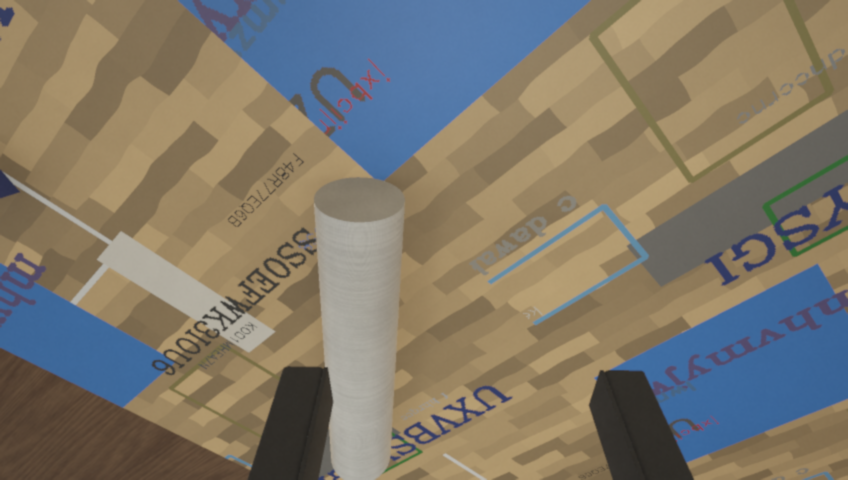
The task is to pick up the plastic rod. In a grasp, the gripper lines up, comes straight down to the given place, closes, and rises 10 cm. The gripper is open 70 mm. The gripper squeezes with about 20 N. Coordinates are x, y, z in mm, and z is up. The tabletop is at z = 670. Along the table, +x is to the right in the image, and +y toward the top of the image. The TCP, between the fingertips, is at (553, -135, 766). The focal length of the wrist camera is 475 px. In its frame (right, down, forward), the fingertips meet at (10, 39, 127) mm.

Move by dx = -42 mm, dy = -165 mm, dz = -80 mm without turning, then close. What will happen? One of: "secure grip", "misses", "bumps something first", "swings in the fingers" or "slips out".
secure grip

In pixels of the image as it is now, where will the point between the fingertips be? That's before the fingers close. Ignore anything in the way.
(372, 454)

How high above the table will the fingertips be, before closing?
16 mm

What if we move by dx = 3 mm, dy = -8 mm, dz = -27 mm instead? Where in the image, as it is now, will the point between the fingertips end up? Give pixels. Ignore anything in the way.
(465, 334)

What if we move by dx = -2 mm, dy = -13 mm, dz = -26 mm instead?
(448, 345)
